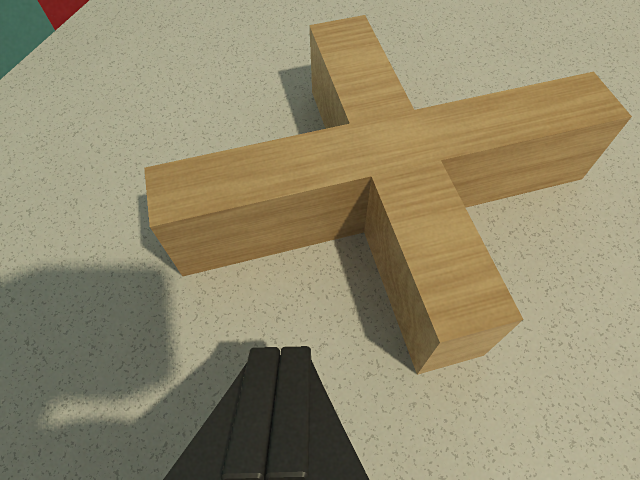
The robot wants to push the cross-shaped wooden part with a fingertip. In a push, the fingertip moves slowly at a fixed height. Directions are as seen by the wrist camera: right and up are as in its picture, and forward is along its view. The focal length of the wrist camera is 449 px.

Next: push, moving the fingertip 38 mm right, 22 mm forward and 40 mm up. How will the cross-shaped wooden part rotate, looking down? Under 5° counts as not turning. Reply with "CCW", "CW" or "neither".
CCW

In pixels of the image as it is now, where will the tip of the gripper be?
(425, 216)
